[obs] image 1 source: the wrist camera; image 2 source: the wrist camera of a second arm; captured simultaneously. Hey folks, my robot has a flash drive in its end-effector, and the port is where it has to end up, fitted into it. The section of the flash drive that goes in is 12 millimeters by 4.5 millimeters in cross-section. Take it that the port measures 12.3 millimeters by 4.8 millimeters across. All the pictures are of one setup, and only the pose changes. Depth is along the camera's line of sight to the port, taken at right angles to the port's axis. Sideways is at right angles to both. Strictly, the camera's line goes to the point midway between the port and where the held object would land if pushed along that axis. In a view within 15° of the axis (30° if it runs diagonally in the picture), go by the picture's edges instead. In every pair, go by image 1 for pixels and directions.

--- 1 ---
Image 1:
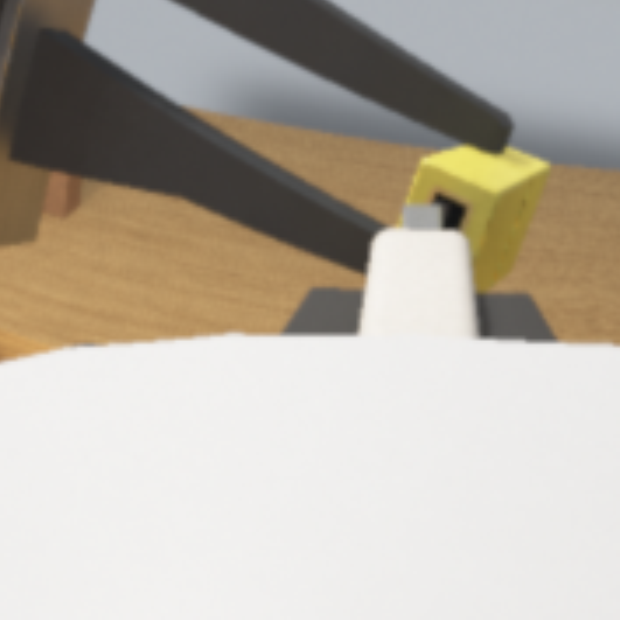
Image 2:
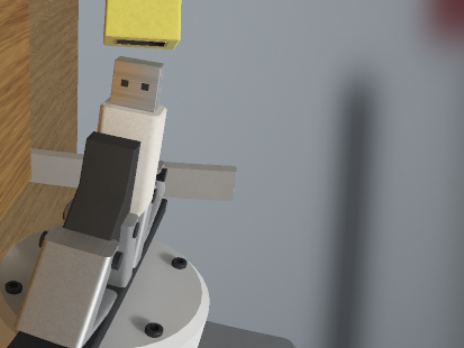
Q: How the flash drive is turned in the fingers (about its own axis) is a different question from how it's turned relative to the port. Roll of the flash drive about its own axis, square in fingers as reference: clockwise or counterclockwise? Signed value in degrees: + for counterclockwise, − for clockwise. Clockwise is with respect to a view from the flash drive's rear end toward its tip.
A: 0

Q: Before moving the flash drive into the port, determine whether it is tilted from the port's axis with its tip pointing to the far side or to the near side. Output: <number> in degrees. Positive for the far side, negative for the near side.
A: 15

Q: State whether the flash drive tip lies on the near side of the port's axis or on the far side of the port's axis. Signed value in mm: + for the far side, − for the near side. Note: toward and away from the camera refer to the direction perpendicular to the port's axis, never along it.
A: -0.1

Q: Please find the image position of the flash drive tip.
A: (421, 248)

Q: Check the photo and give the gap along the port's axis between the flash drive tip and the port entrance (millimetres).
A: 4.7 mm

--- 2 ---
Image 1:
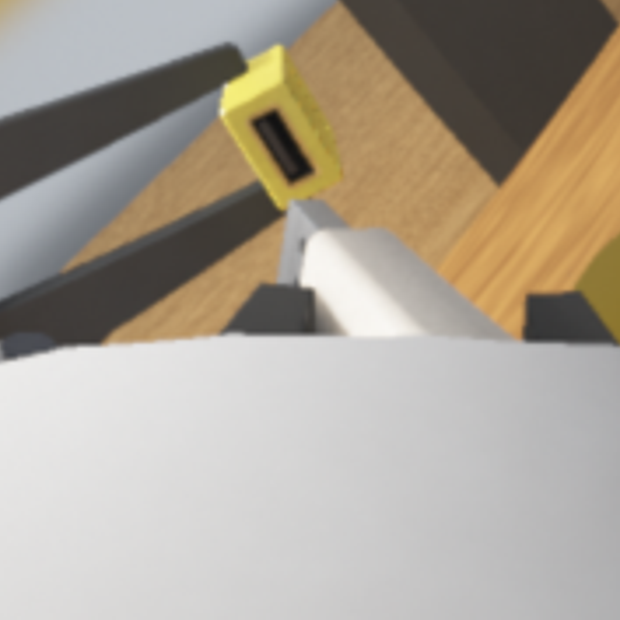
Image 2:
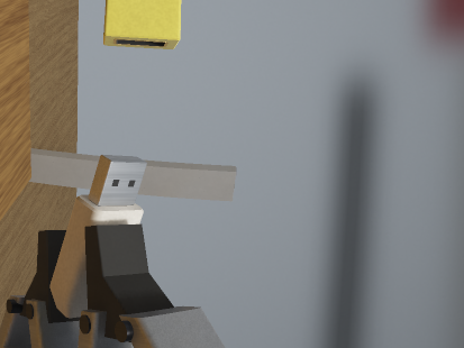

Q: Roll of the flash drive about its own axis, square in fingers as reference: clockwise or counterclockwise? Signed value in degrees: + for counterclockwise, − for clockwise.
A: -11

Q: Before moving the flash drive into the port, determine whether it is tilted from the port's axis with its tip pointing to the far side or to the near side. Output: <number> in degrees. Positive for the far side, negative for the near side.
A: -3

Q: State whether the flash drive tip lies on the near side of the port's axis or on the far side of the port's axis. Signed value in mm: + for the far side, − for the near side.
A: 1.9

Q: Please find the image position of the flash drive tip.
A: (299, 243)

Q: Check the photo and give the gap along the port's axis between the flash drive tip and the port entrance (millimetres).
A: 29.2 mm

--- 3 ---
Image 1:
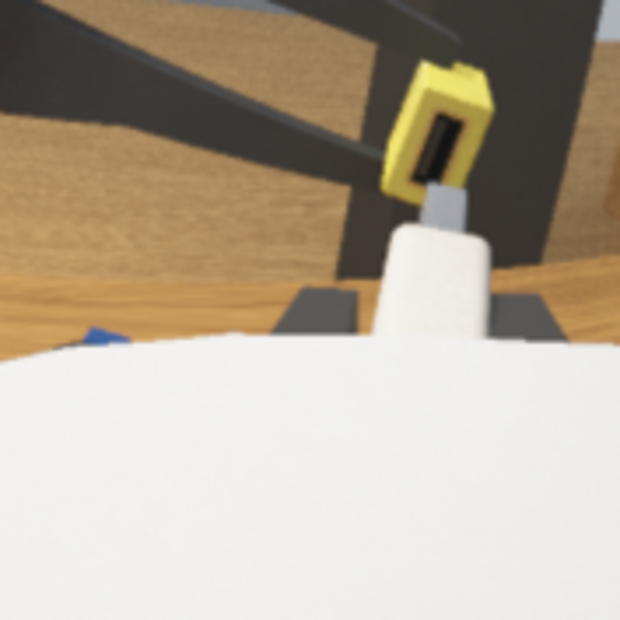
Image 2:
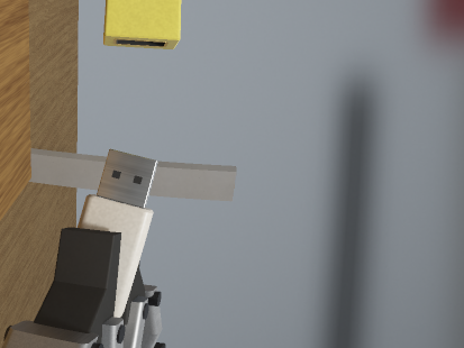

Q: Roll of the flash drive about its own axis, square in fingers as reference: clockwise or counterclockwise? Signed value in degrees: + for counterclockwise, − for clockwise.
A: -9

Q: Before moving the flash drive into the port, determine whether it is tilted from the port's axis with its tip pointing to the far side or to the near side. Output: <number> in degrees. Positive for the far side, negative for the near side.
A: -10

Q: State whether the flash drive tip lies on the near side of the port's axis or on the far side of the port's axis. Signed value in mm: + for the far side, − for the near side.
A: 0.0

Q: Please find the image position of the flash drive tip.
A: (438, 225)

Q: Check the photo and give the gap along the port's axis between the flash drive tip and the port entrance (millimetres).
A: 28.3 mm
